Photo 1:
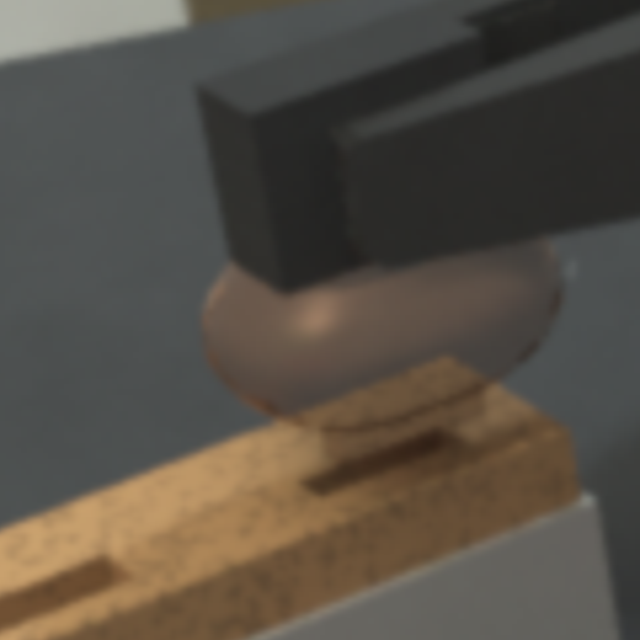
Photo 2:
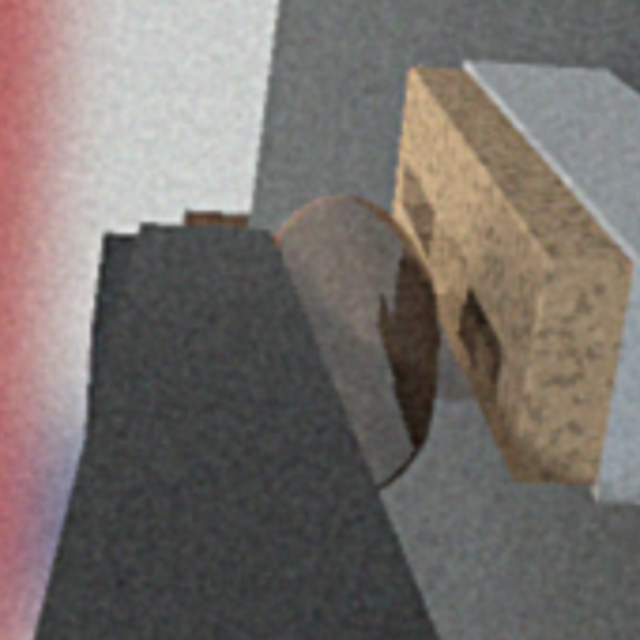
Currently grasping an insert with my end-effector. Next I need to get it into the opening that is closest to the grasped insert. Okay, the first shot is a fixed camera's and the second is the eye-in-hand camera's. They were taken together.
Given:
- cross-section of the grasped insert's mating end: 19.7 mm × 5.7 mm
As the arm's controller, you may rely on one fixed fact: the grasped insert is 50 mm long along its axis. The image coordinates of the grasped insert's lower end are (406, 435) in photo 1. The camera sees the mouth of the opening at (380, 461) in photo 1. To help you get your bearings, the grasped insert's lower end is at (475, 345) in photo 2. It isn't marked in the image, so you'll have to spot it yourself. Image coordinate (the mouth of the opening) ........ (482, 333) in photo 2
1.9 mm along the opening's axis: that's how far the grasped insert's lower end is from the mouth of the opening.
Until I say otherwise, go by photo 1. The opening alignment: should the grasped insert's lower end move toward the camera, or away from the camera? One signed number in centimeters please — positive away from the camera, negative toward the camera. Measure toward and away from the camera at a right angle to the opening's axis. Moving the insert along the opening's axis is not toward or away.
-0.2

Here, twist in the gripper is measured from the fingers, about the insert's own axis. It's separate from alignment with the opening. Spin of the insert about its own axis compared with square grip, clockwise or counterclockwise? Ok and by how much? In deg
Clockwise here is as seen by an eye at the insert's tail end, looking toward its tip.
counterclockwise, 5°

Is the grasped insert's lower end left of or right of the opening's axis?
right

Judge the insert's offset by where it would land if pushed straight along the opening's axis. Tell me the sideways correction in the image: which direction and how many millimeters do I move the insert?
Left, 4 mm

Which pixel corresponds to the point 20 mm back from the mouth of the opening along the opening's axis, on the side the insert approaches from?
(353, 313)

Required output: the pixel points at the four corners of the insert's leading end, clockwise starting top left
(328, 454), (462, 402), (484, 416), (350, 469)

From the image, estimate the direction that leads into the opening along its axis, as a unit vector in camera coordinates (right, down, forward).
[0.11, 0.88, 0.47]

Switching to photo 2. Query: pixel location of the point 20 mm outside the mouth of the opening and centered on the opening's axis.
(334, 326)

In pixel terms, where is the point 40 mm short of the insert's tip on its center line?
(170, 329)

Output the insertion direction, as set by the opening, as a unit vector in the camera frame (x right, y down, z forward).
[1.00, 0.06, 0.06]

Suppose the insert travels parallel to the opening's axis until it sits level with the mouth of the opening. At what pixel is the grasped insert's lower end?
(489, 346)

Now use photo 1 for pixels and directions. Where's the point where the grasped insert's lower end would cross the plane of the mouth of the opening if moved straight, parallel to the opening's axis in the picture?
(409, 449)

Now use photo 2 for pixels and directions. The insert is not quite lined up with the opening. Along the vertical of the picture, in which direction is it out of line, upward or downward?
Downward

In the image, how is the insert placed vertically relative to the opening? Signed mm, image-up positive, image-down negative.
-2 mm

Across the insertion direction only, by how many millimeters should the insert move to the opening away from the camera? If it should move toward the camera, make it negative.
+4 mm
